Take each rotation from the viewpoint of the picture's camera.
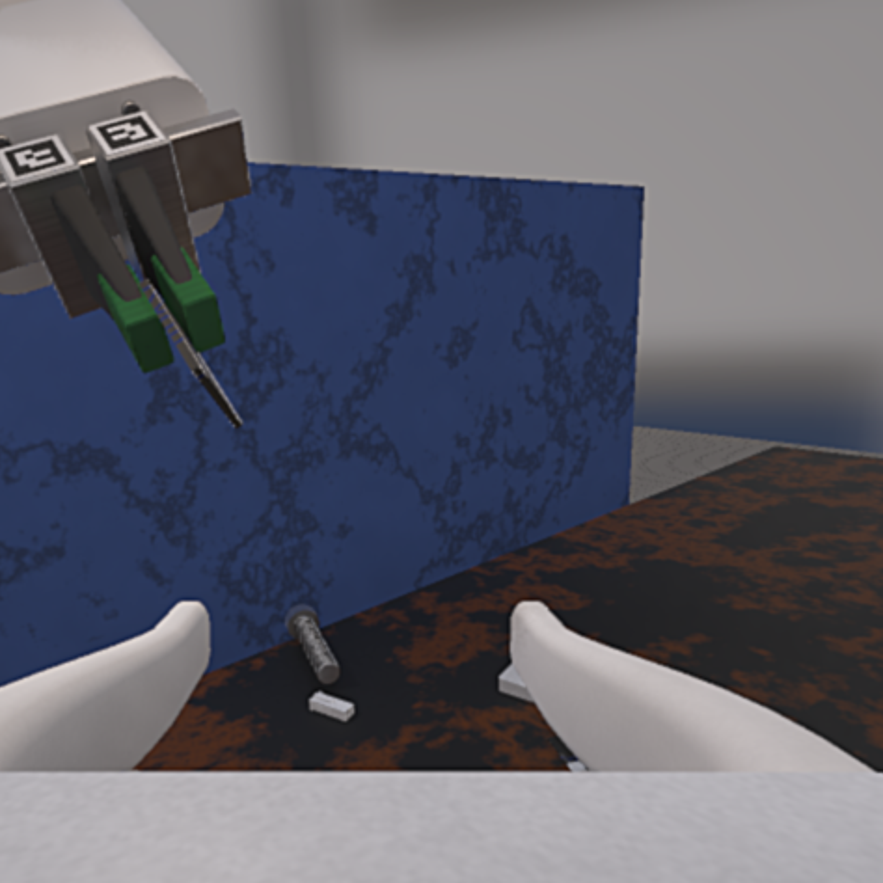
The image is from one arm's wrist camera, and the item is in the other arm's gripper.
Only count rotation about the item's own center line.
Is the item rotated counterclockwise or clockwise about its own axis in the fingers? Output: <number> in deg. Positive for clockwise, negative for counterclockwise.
-16
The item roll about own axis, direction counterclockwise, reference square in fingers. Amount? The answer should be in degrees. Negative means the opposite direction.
16
